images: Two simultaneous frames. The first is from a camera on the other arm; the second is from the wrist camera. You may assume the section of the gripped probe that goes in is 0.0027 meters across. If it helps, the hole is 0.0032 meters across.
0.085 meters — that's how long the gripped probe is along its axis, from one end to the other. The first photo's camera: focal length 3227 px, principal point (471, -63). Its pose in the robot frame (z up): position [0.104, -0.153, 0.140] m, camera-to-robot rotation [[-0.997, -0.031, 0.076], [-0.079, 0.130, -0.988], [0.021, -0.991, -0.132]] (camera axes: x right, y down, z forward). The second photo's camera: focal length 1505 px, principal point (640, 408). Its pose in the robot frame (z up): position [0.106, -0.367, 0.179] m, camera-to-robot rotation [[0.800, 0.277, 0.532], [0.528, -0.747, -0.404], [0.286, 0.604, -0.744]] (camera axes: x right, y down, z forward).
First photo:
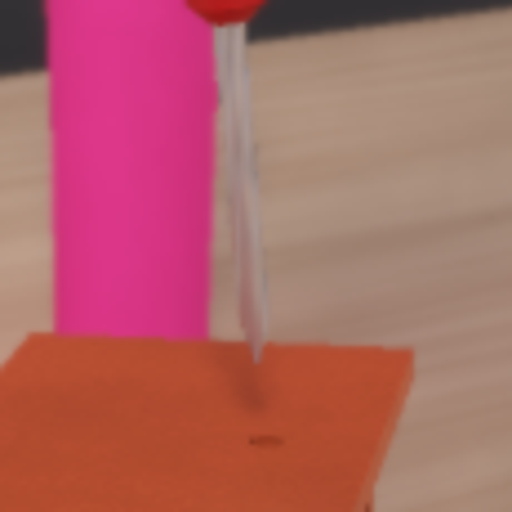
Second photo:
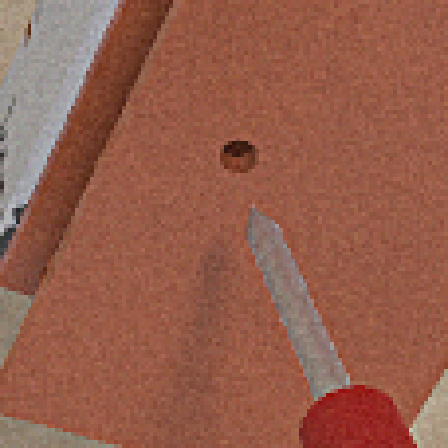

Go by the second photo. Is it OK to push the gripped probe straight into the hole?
No. Tilt the gripped probe's tail end 7° left, pivoting on its tip. Shift the gripped probe 1 mm toward the camera. Then push it straight in.
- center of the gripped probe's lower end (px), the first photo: (258, 363)
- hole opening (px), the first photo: (266, 441)
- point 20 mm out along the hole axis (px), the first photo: (269, 212)
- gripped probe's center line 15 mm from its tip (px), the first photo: (243, 194)
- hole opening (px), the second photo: (239, 157)
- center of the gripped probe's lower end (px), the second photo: (252, 209)
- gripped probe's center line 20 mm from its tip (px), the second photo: (308, 336)
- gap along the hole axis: 7 mm
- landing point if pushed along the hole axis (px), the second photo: (244, 171)
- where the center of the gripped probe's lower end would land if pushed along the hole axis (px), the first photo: (257, 437)
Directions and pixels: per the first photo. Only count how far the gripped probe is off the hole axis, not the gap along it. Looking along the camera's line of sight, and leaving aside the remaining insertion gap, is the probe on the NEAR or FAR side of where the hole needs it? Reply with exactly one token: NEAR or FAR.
FAR
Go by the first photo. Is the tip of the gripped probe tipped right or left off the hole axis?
right
